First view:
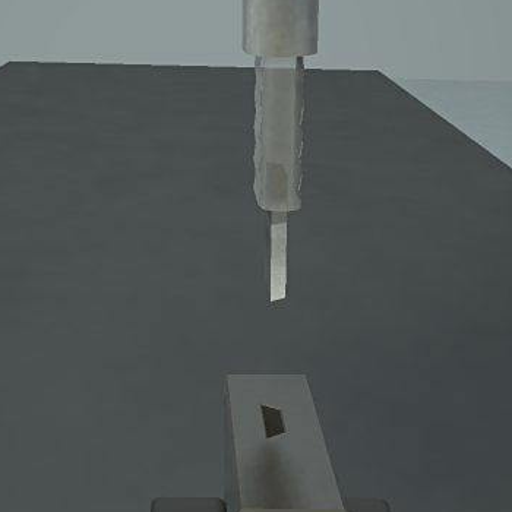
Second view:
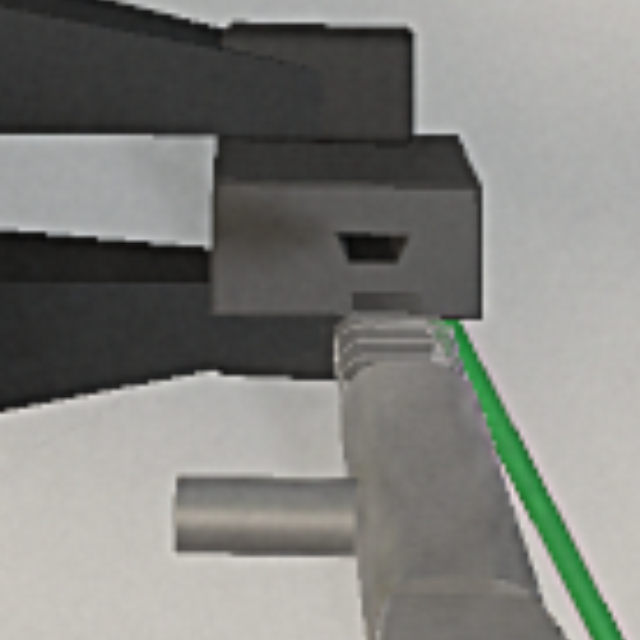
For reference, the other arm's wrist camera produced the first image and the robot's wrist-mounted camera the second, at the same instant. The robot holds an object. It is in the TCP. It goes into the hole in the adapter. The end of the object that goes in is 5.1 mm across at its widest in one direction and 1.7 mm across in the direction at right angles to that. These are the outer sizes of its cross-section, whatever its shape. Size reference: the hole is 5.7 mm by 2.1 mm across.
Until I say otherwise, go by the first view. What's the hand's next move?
It's lined up and straight, so guide it straight in.
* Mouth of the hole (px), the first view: (273, 419)
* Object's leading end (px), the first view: (275, 290)
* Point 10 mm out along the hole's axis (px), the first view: (274, 341)
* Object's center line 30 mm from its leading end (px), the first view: (279, 19)
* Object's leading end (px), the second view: (385, 303)
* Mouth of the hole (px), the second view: (373, 248)
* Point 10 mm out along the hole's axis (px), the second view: (380, 281)
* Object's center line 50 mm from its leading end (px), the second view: (443, 570)
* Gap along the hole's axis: 16.3 mm
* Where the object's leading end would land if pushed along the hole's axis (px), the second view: (373, 248)
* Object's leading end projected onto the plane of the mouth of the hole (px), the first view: (273, 419)
